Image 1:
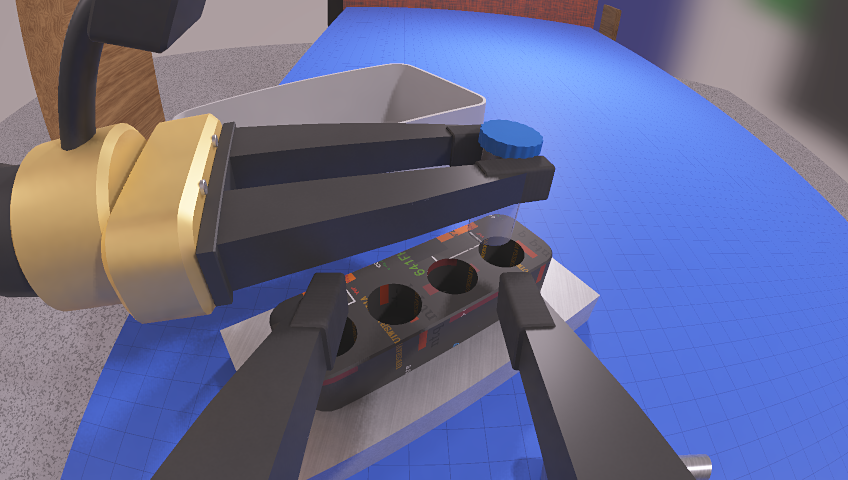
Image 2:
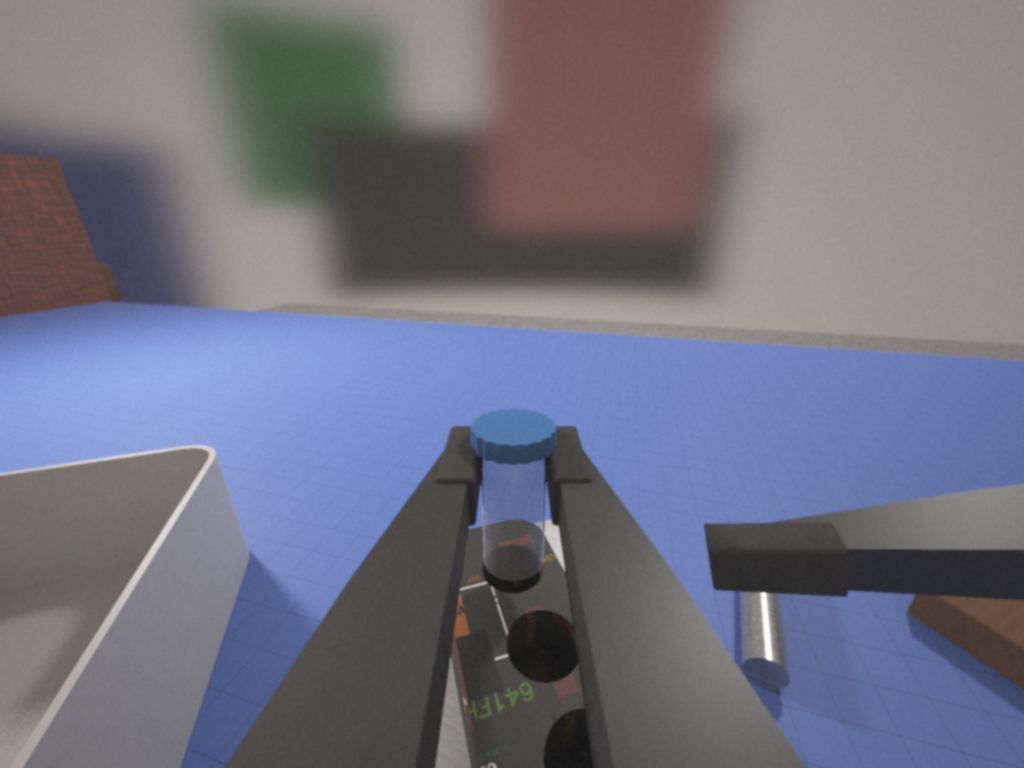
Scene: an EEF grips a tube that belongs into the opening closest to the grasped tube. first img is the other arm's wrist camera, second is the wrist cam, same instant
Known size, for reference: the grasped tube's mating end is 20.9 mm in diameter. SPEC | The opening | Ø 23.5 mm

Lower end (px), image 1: (489, 233)
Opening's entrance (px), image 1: (501, 251)
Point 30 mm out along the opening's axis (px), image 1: (512, 201)
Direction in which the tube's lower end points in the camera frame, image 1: [-0.09, 0.78, 0.61]
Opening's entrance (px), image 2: (512, 567)
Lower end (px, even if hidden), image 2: (513, 559)
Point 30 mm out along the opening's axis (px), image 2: (512, 503)
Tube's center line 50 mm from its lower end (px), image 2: (513, 429)
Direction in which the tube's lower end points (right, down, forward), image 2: [0.00, 0.94, 0.35]
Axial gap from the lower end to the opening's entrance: 13.8 mm
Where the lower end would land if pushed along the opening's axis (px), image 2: (513, 588)
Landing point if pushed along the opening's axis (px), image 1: (484, 255)

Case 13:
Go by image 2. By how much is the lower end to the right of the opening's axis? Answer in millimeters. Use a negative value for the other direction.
0.4

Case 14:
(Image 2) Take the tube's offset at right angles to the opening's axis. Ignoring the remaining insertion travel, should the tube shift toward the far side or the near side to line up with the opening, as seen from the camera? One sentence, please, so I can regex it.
It should shift toward the far side.

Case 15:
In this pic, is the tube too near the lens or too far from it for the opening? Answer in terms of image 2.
Too near

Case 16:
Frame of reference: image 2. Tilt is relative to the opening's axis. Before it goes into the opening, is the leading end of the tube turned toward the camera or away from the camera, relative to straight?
toward

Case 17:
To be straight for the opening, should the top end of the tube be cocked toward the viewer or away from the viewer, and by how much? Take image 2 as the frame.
Toward the viewer, 2°
